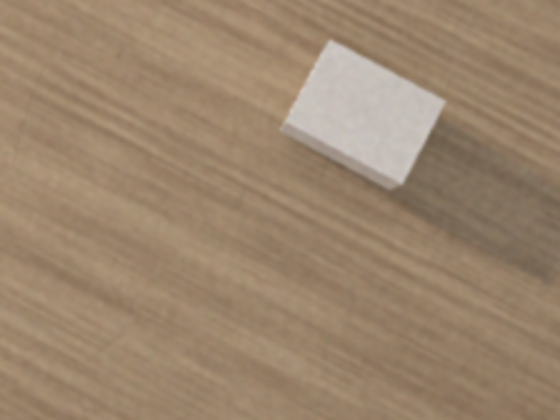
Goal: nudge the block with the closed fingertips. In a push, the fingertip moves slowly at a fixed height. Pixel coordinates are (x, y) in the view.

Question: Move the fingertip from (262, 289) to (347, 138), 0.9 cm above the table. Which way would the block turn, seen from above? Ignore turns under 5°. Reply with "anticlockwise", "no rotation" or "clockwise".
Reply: no rotation
